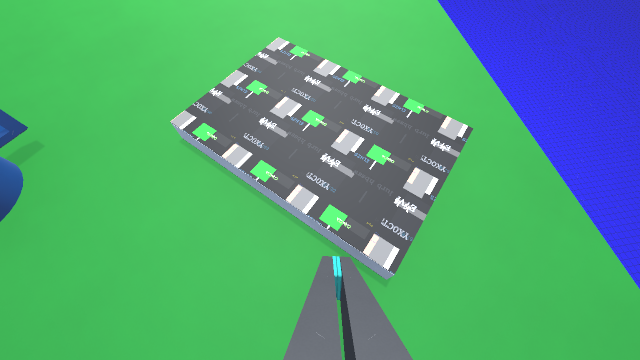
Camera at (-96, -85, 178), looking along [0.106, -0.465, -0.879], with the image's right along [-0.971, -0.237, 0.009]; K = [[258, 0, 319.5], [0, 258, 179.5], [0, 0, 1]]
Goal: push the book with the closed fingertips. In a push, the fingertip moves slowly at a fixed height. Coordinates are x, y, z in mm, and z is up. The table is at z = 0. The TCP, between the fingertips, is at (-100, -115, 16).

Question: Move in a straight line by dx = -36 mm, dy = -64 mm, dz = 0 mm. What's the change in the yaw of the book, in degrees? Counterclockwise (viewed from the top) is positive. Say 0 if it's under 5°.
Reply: 25
